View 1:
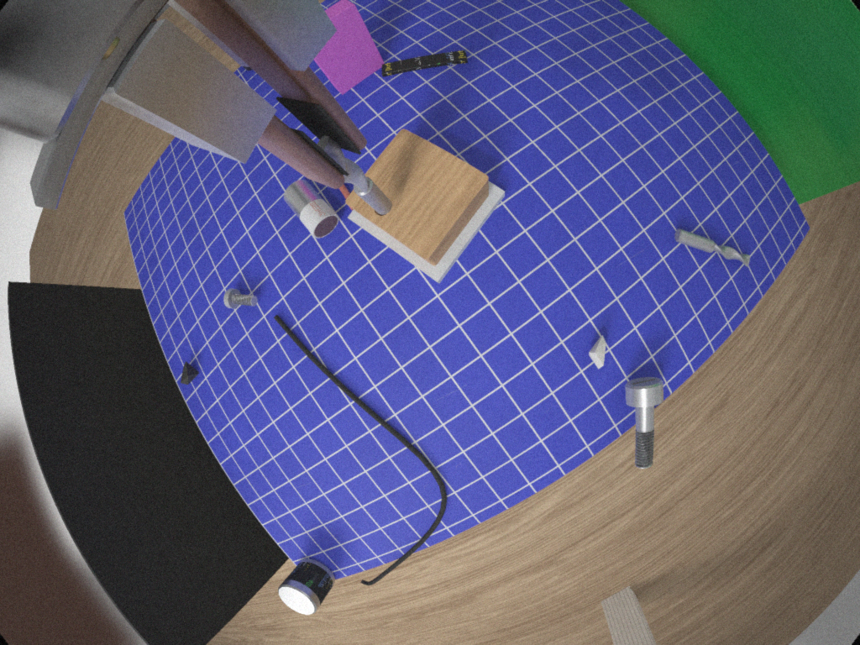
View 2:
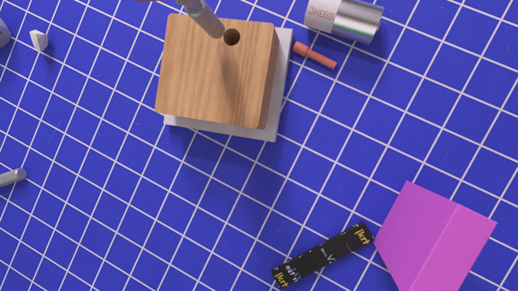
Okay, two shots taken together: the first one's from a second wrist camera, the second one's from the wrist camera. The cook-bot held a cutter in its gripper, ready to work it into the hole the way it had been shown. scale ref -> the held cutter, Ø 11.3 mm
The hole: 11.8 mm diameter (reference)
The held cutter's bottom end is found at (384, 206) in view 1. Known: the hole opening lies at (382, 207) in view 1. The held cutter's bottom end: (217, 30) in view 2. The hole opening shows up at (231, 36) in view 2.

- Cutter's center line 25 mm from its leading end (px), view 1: (371, 193)
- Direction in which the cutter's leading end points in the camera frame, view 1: [0.18, -0.02, 0.98]
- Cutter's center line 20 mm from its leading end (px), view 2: (206, 19)
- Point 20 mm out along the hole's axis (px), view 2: (223, 26)
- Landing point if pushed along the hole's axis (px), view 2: (222, 36)
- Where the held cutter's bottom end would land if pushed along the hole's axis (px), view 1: (389, 212)
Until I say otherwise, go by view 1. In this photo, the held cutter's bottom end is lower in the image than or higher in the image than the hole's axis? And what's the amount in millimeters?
3.8 mm lower
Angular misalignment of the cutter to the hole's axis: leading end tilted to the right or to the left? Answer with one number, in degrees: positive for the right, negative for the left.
0
